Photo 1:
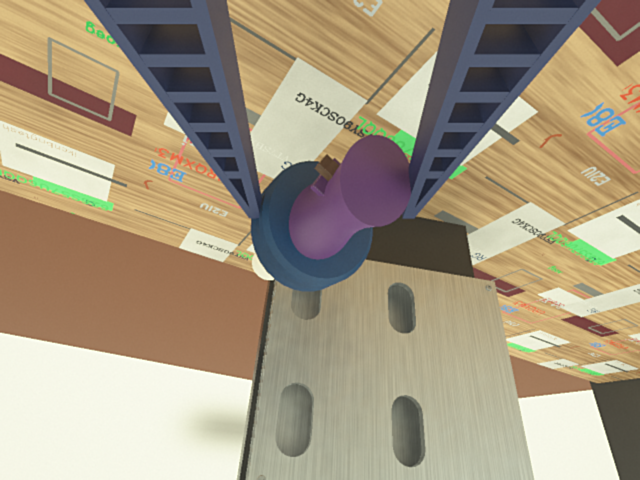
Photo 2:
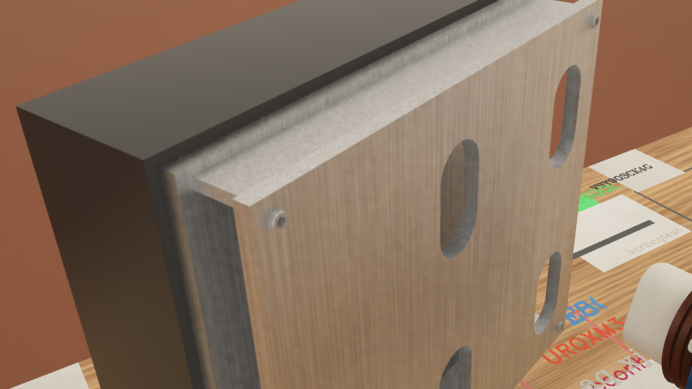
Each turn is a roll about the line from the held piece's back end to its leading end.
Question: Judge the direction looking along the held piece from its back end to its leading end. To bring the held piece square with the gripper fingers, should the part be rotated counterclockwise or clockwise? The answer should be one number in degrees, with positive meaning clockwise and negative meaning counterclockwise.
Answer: -30.9
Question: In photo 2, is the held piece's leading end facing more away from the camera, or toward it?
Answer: away
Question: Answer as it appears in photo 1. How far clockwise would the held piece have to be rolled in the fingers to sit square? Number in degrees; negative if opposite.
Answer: -30.9
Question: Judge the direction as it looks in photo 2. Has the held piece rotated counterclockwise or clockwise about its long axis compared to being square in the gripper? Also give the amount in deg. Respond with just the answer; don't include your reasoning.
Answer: 30.9° clockwise
